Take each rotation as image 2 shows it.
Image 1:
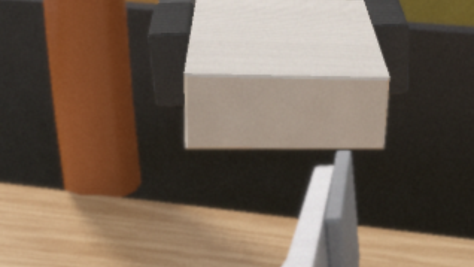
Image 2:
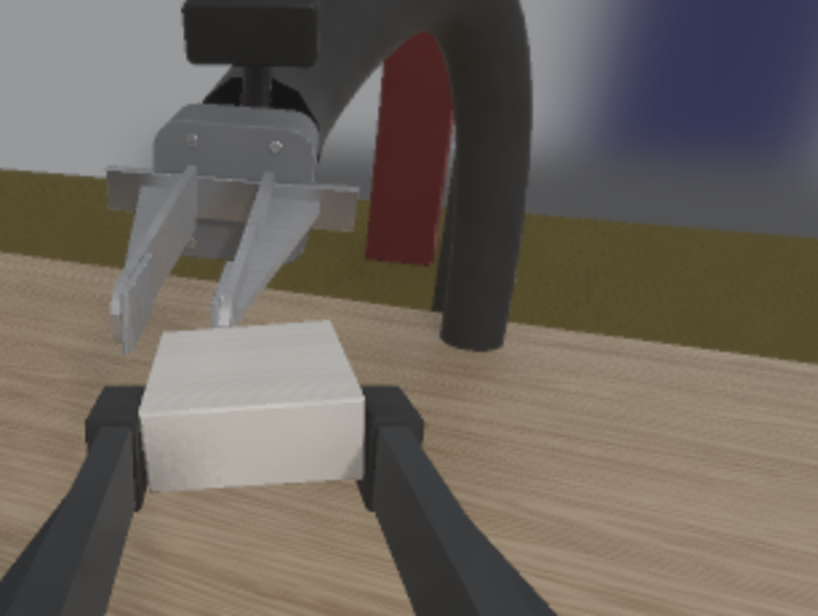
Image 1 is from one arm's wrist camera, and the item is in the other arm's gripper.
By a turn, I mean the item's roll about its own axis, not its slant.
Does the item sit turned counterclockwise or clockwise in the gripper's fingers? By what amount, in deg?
Counterclockwise, 4°
